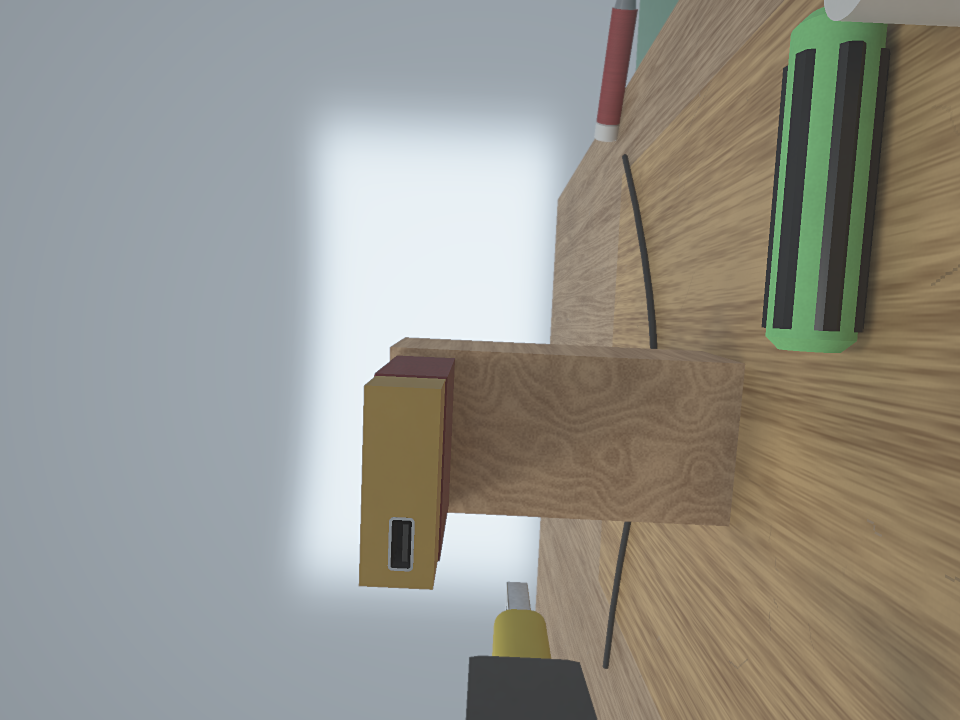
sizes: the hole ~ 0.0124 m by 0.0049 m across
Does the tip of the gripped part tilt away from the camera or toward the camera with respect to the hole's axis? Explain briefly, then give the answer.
If it were straight, the gripped part would be seen about 29° from end-on
It's seen about 33° from end-on
Its back end leans 33 - 29 = 4° away from the camera, so its tip points toward the camera
=> Toward

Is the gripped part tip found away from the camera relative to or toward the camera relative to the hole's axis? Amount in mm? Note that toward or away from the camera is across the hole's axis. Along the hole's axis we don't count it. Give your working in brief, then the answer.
Tip at (515, 607), hole at (401, 544)
Gap along the axis ≈ 21.4 mm
Pushed straight in, it lands at (511, 562)
Its miss has a component of 7.1 px away from the camera
Scale that way ≈ 3.87 px/mm
Offset = 7.1 / 3.87 = 1.8 mm
=> Away, 1.8 mm

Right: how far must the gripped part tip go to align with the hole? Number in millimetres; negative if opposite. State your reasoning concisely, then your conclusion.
Tip at (515, 607), hole at (401, 544)
Gap along the axis ≈ 21.4 mm
Pushed straight in, it lands at (511, 562)
Its miss has a component of 111.3 px right
Scale that way ≈ 4.05 px/mm
Offset = 111.3 / 4.05 = 27.5 mm
=> -27.5

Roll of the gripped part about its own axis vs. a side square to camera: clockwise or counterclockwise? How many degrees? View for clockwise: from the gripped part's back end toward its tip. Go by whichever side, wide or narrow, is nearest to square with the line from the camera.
Clockwise, 8°

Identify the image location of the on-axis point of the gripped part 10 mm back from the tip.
(517, 636)

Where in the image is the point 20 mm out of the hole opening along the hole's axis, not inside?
(388, 582)

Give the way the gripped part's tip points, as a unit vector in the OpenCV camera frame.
[0.01, -0.19, 0.98]

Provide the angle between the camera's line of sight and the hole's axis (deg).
24°

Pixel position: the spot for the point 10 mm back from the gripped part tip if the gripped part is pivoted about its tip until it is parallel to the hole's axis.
(517, 633)

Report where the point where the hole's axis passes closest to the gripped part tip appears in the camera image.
(387, 585)
